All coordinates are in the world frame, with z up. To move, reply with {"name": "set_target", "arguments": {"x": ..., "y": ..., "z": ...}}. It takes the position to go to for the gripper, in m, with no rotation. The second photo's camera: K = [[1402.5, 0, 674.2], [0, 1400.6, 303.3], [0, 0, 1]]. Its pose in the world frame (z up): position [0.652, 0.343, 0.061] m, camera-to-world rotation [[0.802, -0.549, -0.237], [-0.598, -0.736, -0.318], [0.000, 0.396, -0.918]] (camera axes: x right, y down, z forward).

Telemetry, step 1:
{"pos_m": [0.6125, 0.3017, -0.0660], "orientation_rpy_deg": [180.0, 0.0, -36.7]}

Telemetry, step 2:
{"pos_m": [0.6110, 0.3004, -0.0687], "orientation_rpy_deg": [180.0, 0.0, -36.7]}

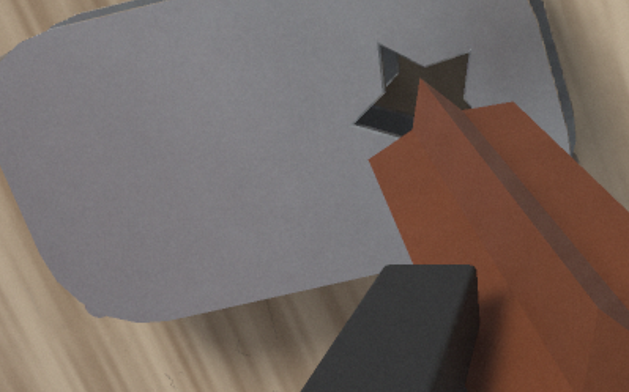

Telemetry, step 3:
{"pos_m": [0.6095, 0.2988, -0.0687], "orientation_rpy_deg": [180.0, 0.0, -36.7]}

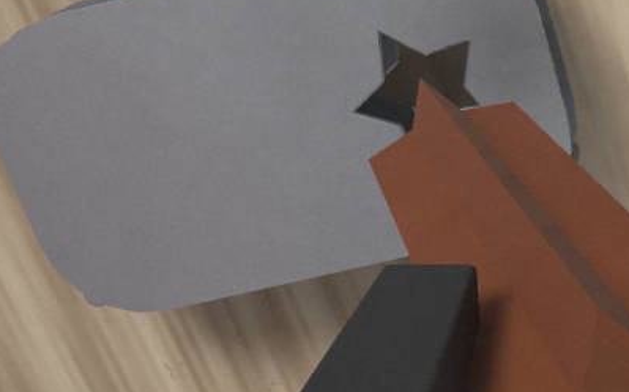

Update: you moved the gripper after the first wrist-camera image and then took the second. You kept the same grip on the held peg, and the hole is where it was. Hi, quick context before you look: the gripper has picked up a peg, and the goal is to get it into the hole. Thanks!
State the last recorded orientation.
[180.0, 0.0, -36.7]

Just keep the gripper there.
{"name": "set_target", "arguments": {"x": 0.6095, "y": 0.2988, "z": -0.0687}}
